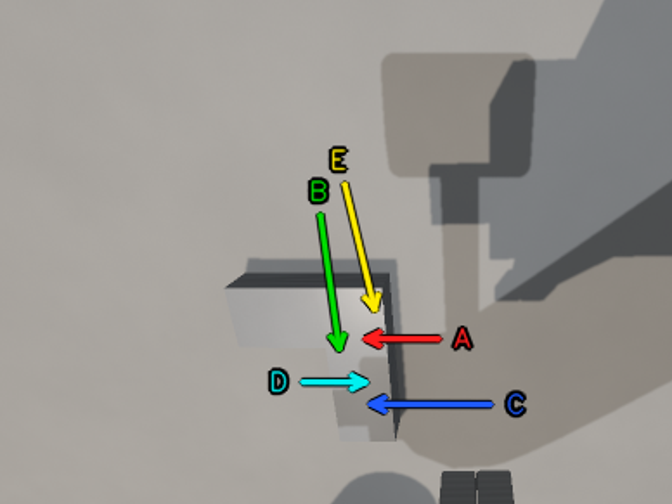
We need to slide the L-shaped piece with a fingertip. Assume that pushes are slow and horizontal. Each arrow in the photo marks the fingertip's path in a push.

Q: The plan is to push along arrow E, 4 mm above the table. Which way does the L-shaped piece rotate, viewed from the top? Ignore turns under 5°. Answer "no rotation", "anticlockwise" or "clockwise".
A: clockwise
